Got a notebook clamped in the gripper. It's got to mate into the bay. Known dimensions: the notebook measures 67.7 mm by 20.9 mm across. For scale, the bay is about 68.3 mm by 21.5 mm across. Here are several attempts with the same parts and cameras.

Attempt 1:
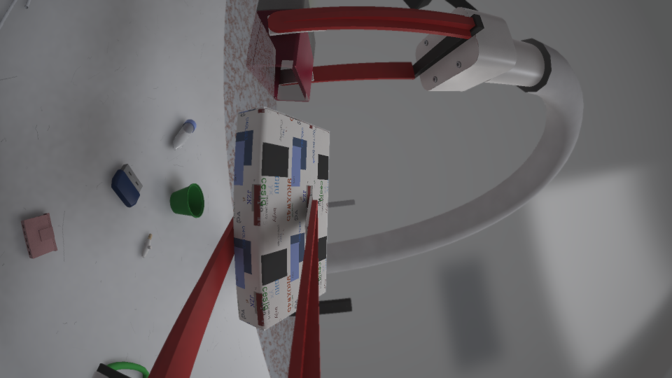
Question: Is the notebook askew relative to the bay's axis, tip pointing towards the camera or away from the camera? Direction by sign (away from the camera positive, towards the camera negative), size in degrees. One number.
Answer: 4
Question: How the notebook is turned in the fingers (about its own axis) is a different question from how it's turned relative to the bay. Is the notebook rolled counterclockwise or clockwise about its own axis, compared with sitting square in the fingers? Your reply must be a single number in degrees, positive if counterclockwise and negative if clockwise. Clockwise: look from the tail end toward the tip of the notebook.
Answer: 27
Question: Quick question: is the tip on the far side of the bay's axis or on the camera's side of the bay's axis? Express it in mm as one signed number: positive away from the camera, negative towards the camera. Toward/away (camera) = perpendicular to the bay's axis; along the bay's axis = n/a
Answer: -5.0

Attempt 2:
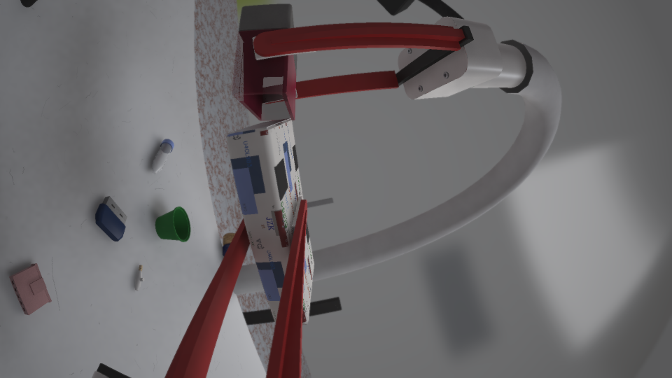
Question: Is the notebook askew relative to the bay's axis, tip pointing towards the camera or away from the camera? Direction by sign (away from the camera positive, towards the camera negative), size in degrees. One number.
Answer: -12
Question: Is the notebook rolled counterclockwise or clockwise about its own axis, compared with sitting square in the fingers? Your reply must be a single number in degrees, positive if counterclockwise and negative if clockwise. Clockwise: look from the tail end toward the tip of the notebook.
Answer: -1

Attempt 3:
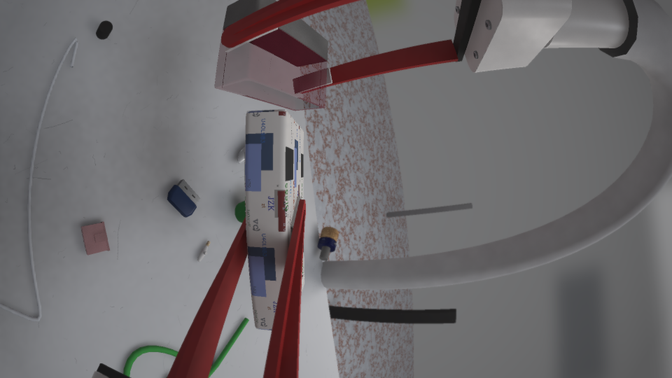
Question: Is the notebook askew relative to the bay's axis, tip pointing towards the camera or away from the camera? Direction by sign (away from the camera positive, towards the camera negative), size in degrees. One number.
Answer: 1
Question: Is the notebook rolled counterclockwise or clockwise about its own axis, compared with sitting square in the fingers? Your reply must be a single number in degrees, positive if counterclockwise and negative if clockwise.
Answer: 0

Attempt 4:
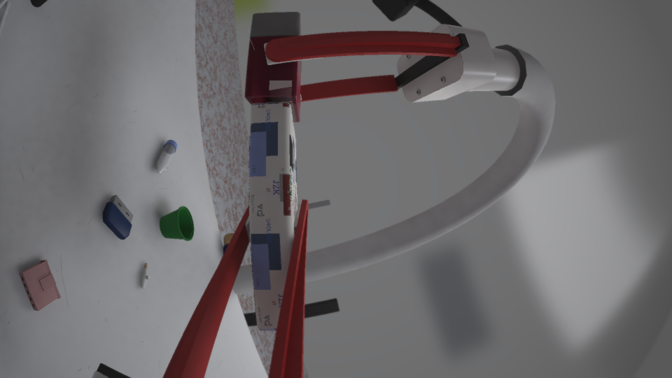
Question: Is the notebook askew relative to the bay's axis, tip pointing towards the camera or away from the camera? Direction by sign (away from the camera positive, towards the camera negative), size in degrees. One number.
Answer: 11
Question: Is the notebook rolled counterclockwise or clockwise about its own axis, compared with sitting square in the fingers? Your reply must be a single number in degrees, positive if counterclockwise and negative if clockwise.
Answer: -6

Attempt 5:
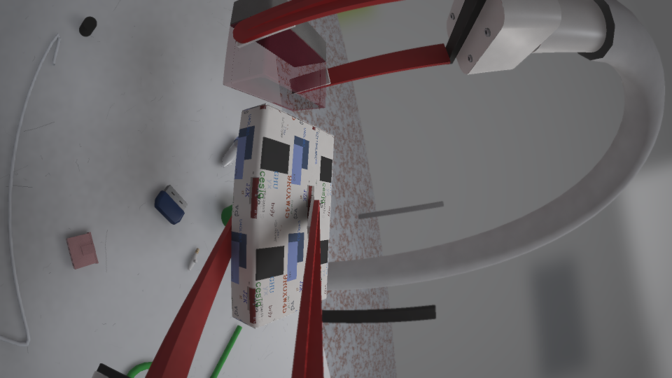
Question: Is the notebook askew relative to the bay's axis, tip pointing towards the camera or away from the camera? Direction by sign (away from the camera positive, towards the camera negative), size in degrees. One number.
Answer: 8
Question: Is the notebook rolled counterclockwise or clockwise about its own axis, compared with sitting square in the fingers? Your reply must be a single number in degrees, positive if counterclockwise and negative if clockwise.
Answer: 31
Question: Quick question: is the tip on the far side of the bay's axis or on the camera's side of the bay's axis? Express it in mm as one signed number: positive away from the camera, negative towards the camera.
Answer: 11.0

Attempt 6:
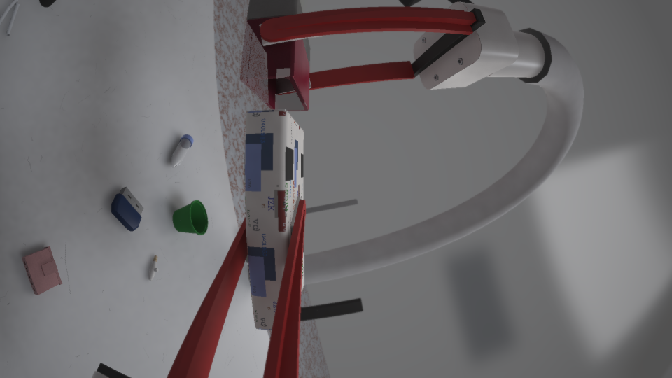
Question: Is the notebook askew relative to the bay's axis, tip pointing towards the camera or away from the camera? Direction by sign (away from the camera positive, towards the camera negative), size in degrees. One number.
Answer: 0
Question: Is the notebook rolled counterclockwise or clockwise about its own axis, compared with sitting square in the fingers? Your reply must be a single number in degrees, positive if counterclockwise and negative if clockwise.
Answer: 0

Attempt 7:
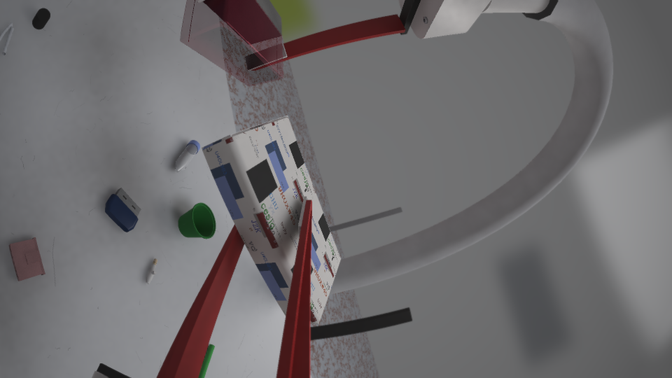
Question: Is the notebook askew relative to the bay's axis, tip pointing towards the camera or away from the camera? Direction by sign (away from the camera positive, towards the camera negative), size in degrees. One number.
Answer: -12
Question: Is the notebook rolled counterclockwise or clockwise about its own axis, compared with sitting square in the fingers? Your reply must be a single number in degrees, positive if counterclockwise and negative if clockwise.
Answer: 13
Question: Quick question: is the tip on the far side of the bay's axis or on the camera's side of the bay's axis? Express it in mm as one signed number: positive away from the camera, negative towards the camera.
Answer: 11.6

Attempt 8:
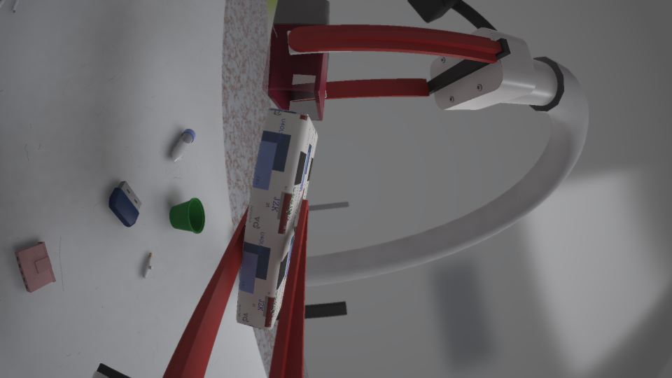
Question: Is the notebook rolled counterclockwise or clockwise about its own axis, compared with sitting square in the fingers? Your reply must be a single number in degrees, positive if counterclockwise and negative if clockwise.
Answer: 0
